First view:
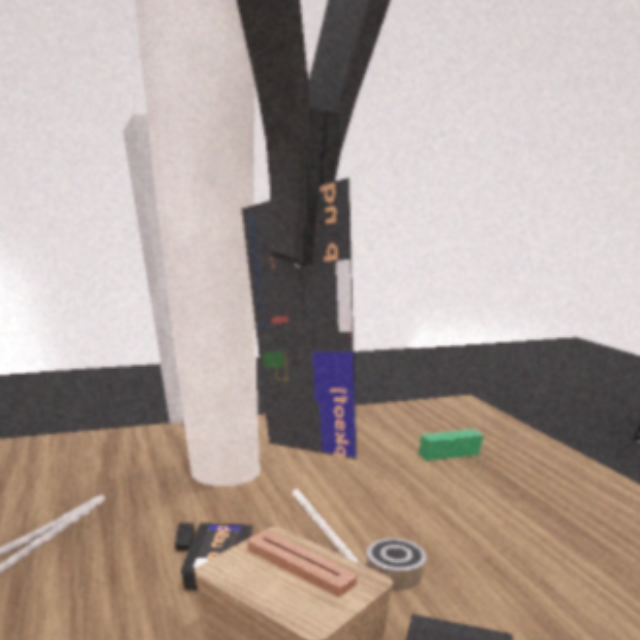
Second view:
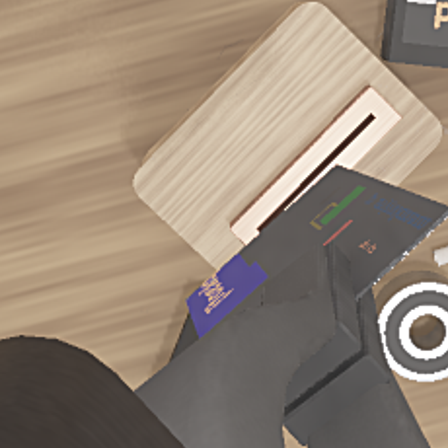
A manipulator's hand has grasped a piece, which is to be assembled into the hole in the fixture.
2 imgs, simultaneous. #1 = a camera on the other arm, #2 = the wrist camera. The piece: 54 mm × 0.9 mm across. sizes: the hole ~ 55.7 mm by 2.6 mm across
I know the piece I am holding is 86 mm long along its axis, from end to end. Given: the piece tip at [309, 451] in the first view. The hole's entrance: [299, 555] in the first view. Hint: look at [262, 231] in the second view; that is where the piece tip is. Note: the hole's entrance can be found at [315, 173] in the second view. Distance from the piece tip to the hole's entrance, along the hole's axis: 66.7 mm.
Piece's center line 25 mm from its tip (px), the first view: [304, 388]
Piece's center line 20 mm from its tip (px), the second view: [276, 245]
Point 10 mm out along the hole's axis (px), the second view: [318, 179]
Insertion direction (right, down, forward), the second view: [-0.05, -0.12, 0.99]
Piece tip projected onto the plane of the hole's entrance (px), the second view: [256, 182]
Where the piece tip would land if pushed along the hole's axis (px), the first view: [307, 576]
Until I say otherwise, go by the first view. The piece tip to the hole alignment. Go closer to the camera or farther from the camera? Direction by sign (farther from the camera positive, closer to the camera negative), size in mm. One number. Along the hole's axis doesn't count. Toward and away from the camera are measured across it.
19.8
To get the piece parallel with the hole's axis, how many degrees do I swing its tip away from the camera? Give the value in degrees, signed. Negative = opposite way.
7
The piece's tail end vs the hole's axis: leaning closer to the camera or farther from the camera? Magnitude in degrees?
7 degrees farther
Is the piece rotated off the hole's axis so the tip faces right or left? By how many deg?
5 degrees right
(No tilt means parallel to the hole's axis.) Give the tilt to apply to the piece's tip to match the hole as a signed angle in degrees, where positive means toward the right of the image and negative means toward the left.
-5°
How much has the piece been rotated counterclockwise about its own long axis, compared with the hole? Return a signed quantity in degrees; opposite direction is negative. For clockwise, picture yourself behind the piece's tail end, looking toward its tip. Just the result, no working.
-5
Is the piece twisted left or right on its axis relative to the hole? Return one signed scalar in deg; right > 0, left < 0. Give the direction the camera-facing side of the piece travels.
-5
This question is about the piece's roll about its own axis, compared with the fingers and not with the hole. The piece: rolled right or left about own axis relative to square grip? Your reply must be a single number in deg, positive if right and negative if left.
0
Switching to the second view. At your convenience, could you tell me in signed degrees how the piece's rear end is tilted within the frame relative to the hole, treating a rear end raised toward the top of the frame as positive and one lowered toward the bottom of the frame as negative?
+5°
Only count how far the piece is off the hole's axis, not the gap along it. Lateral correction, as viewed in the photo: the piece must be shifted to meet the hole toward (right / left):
Right
